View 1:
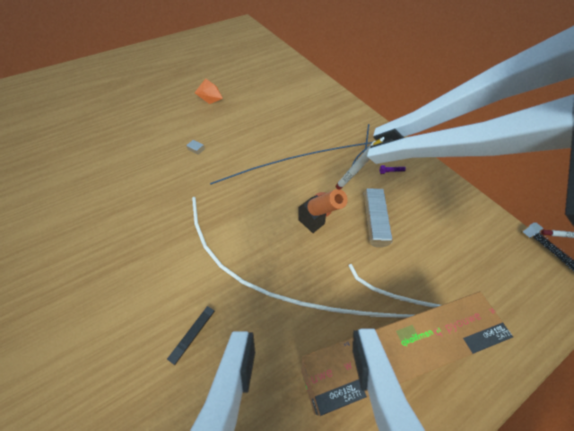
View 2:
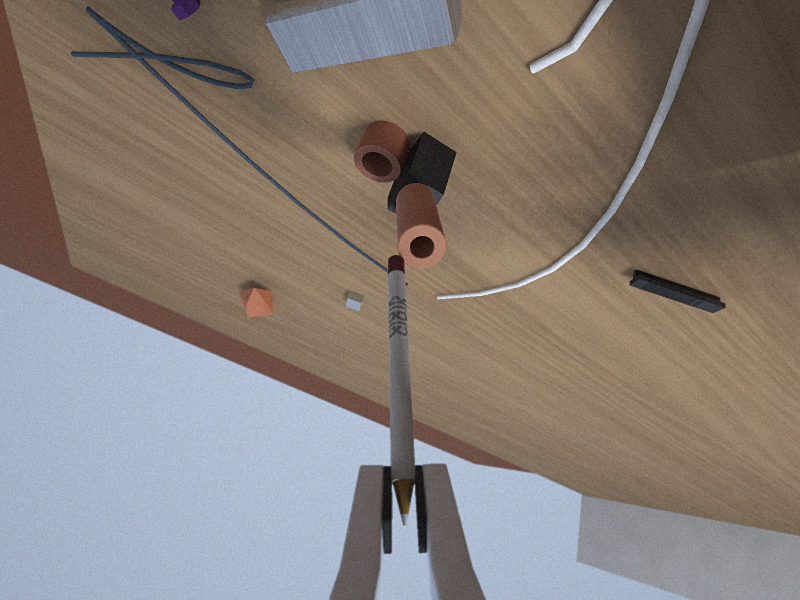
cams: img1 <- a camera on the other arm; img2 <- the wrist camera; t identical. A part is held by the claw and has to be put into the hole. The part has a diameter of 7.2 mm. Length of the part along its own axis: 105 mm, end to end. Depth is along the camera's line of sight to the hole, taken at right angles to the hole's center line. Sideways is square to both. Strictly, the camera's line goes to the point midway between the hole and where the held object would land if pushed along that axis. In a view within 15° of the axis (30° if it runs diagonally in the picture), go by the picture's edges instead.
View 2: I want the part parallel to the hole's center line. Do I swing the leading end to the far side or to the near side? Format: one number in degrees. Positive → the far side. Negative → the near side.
14.2
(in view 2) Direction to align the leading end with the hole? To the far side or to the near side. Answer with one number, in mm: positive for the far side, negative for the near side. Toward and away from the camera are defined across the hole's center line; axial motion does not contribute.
-4.4
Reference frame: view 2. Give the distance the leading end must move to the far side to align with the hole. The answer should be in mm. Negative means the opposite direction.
-4.4
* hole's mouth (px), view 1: (339, 198)
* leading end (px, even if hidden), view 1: (338, 186)
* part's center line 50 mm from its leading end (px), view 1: (355, 168)
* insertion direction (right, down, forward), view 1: [-0.37, 0.12, 0.92]
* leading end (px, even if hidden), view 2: (396, 259)
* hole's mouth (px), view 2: (422, 247)
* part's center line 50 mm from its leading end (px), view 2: (399, 353)
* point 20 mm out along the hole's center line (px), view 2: (425, 269)
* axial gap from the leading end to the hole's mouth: 0.8 mm
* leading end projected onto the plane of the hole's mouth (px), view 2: (396, 258)
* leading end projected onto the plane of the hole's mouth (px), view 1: (338, 187)
